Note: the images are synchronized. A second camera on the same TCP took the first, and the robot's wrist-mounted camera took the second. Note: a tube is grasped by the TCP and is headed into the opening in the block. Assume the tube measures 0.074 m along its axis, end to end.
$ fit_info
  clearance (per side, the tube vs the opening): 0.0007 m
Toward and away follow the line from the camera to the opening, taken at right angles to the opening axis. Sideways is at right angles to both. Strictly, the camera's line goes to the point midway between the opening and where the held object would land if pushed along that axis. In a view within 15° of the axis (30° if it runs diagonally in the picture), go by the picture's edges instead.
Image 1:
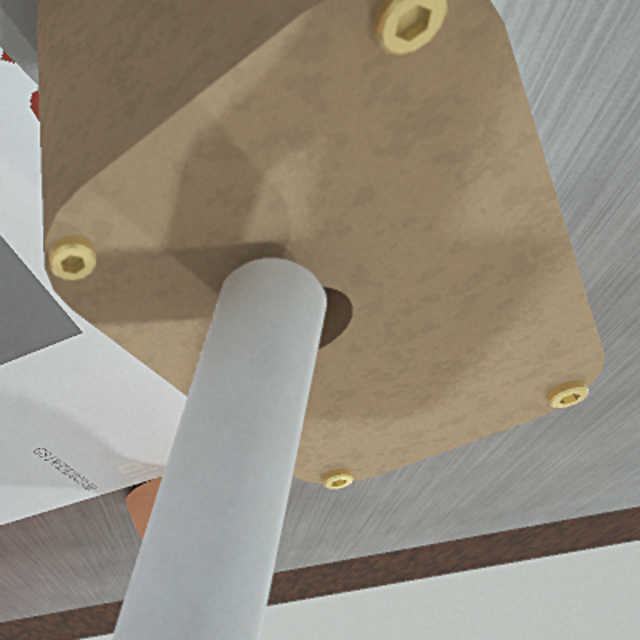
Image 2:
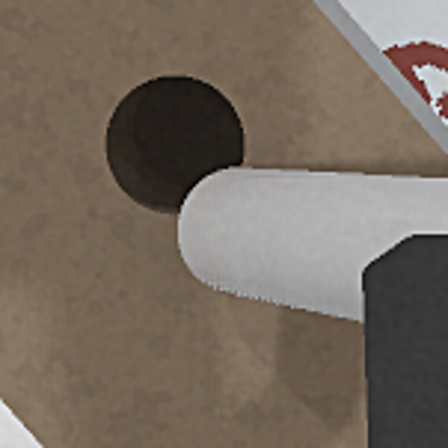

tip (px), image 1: [273, 293]
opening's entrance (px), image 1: [298, 324]
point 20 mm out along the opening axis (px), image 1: [343, 468]
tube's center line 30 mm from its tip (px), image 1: [210, 539]
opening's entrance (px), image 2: [175, 145]
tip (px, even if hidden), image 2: [233, 229]
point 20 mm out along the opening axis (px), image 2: [161, 158]
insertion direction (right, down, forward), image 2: [0.02, -0.05, 1.00]
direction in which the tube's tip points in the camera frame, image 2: [-0.35, -0.01, 0.94]
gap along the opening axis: 2 mm
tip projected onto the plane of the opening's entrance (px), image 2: [233, 227]
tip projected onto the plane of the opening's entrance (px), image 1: [269, 280]
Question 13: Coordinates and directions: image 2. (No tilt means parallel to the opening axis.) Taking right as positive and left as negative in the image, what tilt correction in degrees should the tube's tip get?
21.9°
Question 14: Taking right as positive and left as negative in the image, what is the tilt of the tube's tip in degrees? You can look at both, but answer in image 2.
-21.9°
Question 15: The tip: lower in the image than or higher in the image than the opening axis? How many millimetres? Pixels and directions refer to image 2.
lower, 7 mm
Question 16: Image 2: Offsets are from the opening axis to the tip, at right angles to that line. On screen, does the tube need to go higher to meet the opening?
Yes
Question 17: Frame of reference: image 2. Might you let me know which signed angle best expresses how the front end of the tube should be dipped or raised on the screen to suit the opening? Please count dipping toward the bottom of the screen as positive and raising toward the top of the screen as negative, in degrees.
-2.5°
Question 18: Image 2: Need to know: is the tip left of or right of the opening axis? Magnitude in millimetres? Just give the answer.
right, 5 mm
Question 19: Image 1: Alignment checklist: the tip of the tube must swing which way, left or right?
left
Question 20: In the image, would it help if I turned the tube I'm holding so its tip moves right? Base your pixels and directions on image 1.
No
